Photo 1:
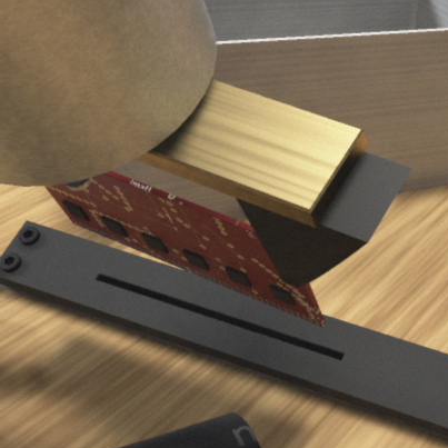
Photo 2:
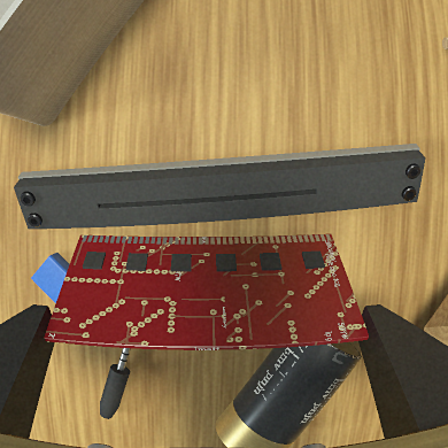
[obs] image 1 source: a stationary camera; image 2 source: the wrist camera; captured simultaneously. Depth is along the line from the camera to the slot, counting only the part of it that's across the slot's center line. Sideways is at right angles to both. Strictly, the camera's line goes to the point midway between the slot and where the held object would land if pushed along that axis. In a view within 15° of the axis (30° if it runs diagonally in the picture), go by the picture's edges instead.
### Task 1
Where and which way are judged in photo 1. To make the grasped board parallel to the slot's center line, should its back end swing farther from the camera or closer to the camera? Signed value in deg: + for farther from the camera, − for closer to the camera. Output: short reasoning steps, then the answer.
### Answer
If it were straight, the grasped board would be seen about 35° from end-on
It's seen about 34° from end-on
Its back end leans 35 - 34 = 1° closer to the camera, so its leading end points farther from the camera
Answer: 1
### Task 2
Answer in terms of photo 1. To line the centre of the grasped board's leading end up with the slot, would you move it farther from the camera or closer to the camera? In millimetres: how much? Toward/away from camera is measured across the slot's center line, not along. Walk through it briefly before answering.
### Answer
Photo 1: leading end at [194, 271], slot at [215, 315]
Photo 2: leading end at [206, 238], slot at [206, 200]
Let g be the gap along the axis, d the offset away from photo 1's camera, and s the offset to the right in photo 1
s ≈ 1.2 mm
In photo 1 it looks 14.2 mm out along the axis: 0.53 g + 0.85 d = 14.2
In photo 2 it looks 12.9 mm out along the axis: 0.55 g - 0.44 d - 0.71 s = 12.9
Solving: g = 25.6 mm, d = 0.7 mm
Answer: 0.7 mm closer
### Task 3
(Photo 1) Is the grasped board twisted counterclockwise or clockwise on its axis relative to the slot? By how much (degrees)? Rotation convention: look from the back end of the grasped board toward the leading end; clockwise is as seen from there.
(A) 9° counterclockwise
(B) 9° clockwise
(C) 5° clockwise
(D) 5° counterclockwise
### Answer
C
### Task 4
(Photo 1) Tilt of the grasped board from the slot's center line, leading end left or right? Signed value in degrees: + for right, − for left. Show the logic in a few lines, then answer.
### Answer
Leading end at [194, 271]
30 mm back along its center line: [161, 218]
If it were straight, that would be at [162, 216]
The difference has a component of 1.6 px left
At about 3.9 px/mm, that's 1.6 / 3.9 = 0.4 mm
Its back end leans asin(0.4 / 30) = 1° that way, so its leading end points right
Answer: 1
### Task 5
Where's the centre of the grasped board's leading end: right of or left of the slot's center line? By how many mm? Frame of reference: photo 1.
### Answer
1.2 mm right
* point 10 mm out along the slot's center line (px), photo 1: [206, 300]
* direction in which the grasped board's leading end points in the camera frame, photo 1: [0.06, 0.53, 0.84]
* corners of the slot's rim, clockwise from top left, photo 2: [101, 204], [313, 189], [312, 194], [102, 208]
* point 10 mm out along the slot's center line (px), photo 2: [206, 215]
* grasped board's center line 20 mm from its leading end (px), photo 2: [206, 279]
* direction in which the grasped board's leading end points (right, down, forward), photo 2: [-0.01, -0.46, 0.89]
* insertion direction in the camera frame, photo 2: [0.00, -0.44, 0.90]
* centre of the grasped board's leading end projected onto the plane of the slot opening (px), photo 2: [206, 197]
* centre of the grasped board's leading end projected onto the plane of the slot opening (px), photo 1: [217, 311]
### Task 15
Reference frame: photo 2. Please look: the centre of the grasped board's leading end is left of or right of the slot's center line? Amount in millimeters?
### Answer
0.1 mm left
